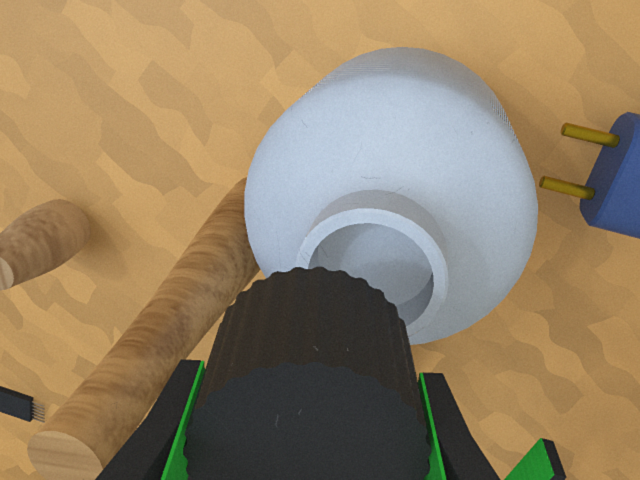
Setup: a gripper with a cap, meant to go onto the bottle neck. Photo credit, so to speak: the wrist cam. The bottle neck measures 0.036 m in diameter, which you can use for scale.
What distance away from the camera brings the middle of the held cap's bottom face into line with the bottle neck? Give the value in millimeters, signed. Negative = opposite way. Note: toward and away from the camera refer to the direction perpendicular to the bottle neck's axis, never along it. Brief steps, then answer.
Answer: Leading end at (312, 350), bottle neck at (369, 281)
Gap along the axis ≈ 17.0 mm
Pushed straight on, it lands at (327, 308)
Its miss has a component of 38.5 px away from the camera
Scale that way ≈ 3.56 px/mm
Offset = 38.5 / 3.56 = 10.8 mm
Answer: -10.8
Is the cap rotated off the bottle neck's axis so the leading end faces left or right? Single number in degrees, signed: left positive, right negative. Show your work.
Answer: Leading end at (312, 350)
30 mm back along its center line: (306, 460)
If it were straight, that would be at (275, 457)
The difference has a component of 30.7 px right
At about 5.97 px/mm, that's 30.7 / 5.97 = 5.1 mm
Its rear end leans asin(5.1 / 30) = 10° that way, so its leading end points left
Answer: 10
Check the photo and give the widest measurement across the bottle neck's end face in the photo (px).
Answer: 148
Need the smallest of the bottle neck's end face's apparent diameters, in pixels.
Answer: 128
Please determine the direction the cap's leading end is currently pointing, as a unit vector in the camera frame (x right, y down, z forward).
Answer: [0.02, -0.44, 0.90]
